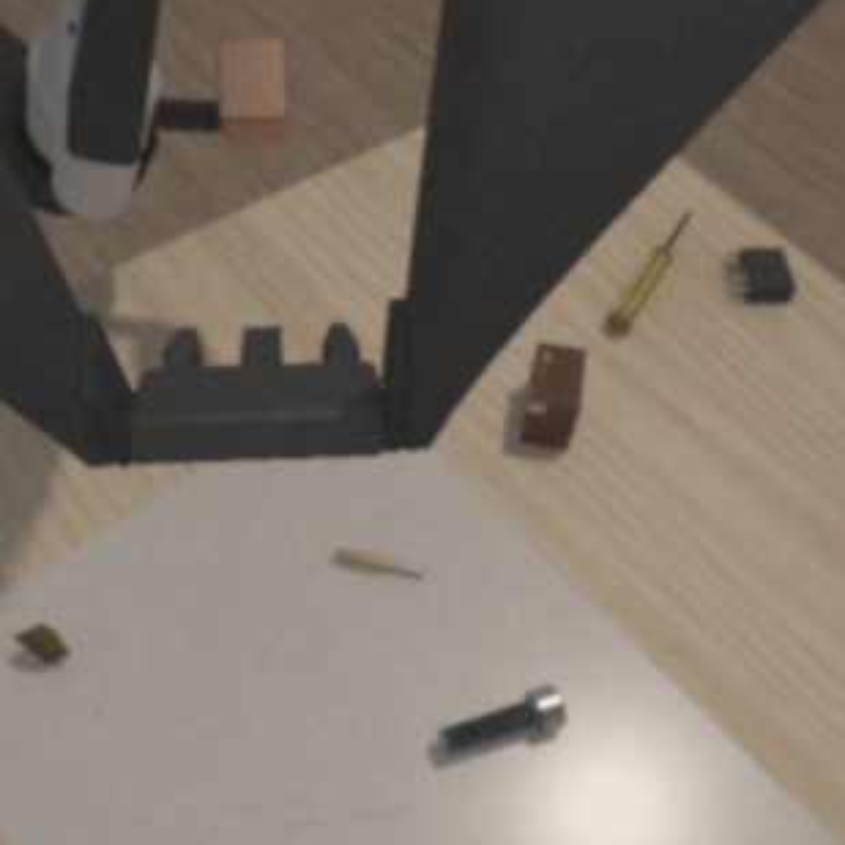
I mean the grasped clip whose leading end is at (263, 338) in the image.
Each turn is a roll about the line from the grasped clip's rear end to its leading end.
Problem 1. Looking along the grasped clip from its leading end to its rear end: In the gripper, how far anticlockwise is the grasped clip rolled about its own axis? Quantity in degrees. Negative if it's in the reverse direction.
+1
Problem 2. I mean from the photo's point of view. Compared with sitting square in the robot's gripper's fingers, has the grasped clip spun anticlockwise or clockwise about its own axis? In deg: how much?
1 deg clockwise
